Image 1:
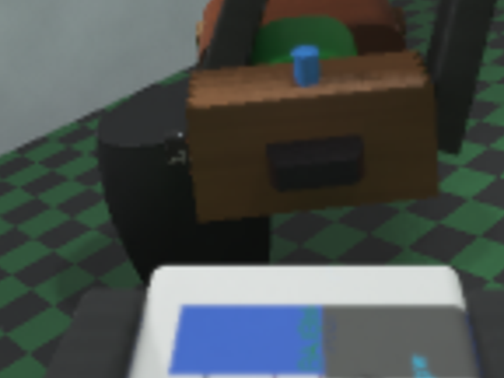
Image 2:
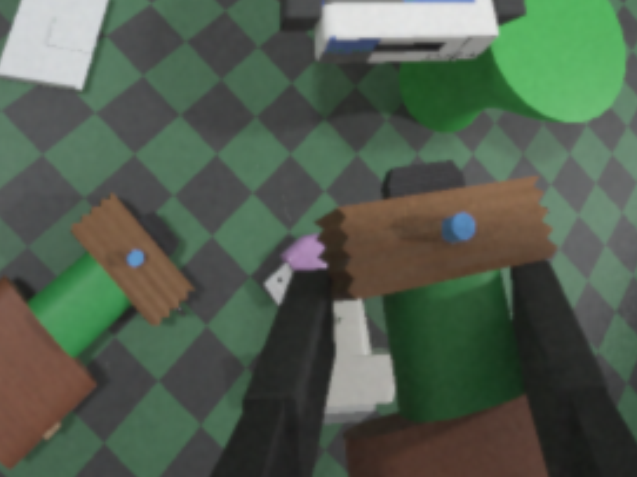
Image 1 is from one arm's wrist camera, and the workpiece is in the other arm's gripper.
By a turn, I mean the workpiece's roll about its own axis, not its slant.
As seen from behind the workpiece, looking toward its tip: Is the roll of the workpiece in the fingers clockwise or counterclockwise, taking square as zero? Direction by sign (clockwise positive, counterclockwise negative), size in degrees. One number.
20
